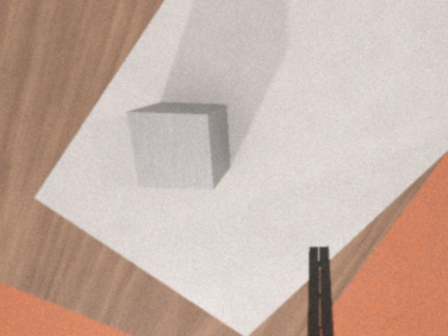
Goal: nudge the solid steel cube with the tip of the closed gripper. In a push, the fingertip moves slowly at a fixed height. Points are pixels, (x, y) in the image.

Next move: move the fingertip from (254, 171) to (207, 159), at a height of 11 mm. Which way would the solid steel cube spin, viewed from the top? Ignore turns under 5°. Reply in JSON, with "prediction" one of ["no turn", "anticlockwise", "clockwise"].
{"prediction": "clockwise"}
